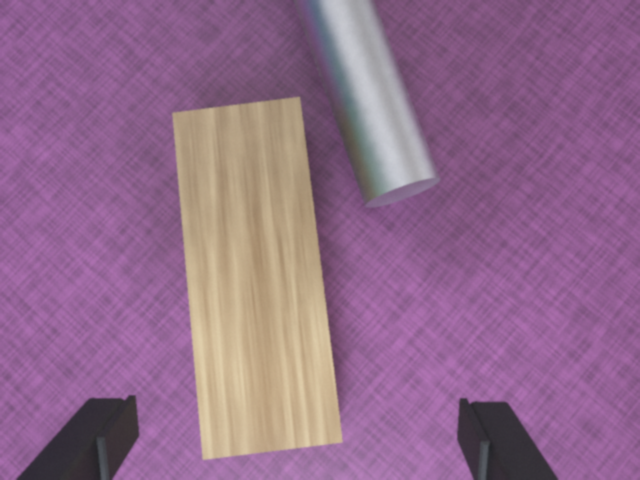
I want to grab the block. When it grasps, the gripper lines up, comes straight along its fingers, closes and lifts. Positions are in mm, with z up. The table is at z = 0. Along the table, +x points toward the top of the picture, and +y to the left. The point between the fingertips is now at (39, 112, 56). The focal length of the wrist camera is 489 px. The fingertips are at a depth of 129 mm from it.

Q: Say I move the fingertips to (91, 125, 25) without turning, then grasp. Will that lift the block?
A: Yes

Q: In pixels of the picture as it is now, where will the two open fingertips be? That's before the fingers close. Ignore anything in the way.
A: (142, 236) and (390, 237)

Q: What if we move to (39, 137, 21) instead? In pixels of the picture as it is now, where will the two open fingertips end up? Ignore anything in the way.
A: (103, 391) and (355, 394)

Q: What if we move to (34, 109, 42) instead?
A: (164, 421) and (454, 424)

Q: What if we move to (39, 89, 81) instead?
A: (197, 442) and (597, 446)

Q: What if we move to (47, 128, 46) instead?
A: (95, 381) and (389, 383)

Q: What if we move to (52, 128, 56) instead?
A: (81, 364) and (395, 367)

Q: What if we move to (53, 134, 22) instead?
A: (112, 348) and (362, 350)

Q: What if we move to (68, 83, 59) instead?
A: (246, 305) and (569, 307)
